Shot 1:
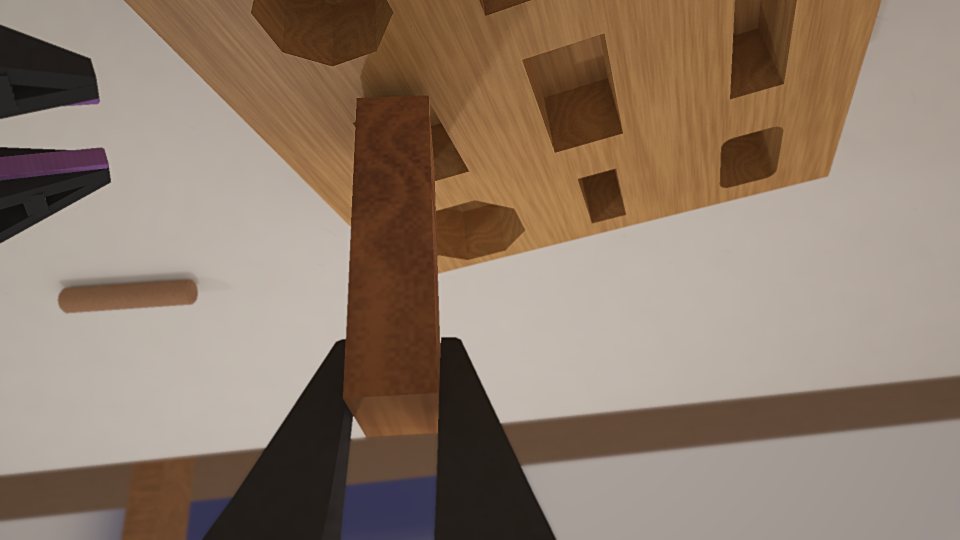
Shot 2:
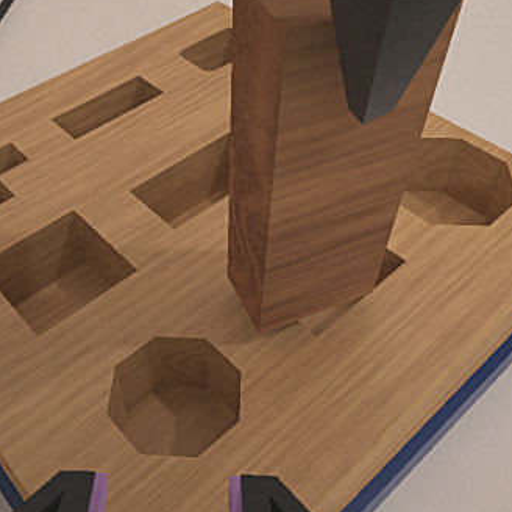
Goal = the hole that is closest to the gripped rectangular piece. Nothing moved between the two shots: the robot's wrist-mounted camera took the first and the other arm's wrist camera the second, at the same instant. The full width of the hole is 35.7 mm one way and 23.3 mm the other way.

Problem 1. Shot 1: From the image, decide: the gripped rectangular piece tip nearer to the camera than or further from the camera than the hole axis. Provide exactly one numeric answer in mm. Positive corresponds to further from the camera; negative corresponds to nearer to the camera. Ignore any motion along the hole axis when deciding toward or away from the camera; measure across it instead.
-11.4

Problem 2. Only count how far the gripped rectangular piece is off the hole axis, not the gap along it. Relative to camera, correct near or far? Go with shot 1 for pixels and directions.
Far

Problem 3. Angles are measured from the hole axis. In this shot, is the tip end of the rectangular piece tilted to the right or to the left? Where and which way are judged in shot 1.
It's tilted to the right.

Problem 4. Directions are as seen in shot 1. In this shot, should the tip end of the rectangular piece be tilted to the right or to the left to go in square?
It should be tilted to the left.

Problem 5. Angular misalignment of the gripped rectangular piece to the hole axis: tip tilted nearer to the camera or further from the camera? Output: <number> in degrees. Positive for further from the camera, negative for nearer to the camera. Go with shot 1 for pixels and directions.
0

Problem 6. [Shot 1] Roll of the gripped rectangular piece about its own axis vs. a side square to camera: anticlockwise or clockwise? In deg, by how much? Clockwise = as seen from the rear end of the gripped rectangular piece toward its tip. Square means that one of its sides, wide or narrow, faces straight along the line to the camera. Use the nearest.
6° anticlockwise

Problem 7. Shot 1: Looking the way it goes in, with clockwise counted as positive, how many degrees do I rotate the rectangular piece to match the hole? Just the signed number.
-19

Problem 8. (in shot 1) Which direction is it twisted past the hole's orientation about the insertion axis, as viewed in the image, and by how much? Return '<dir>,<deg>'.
clockwise,19

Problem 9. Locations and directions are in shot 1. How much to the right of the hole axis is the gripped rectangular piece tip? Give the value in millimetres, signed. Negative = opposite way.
-4.5

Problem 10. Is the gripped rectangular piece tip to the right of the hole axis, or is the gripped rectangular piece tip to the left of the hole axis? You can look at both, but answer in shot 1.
left
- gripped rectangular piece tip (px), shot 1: (398, 136)
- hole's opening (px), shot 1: (414, 148)
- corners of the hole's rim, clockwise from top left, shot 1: (352, 123), (427, 98), (469, 171), (404, 190)
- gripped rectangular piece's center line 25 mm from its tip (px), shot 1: (398, 208)
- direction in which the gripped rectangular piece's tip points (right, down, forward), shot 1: [-0.06, -0.87, 0.48]
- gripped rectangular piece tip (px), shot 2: (298, 284)
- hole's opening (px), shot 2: (329, 271)
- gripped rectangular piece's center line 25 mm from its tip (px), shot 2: (309, 217)
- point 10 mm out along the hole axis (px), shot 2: (333, 246)
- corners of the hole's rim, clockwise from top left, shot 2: (250, 281), (339, 215), (406, 261), (316, 336)
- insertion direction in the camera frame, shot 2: [0.03, 0.68, 0.73]
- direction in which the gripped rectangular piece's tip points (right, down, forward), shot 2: [0.02, 0.66, 0.75]
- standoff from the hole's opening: 4.9 mm
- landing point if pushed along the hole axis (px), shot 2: (297, 295)
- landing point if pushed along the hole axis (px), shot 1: (398, 123)

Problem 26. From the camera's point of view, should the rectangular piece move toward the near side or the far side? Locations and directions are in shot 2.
Toward the far side.

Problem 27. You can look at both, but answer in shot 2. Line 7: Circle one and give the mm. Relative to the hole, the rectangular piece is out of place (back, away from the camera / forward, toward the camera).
Forward, toward the camera, 9.9 mm
